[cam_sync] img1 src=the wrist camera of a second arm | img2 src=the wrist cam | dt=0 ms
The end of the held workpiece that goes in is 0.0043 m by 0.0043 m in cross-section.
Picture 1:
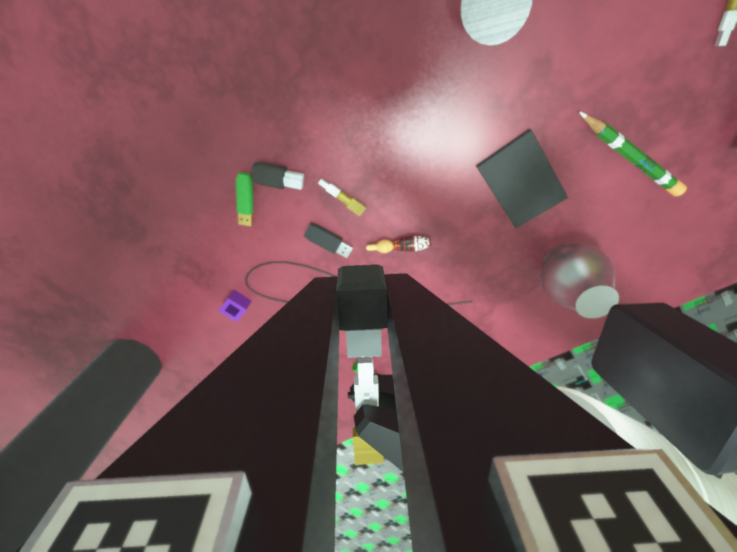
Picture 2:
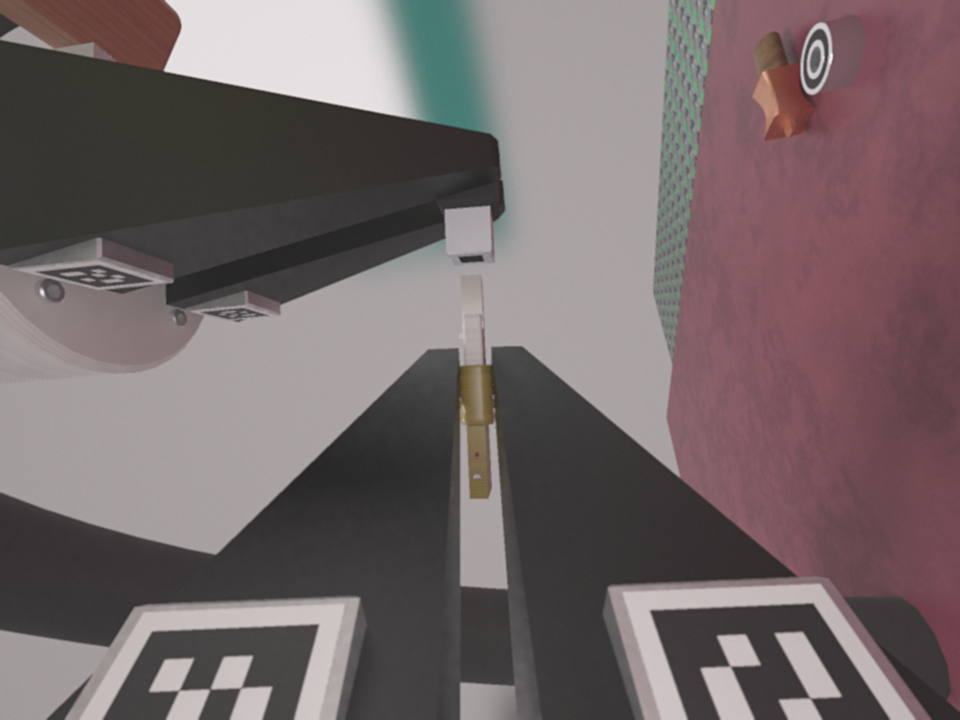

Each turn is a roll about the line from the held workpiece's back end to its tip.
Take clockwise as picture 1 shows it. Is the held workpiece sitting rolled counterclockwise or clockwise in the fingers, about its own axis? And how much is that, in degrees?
6.1 degrees clockwise
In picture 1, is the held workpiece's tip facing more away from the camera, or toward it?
Toward
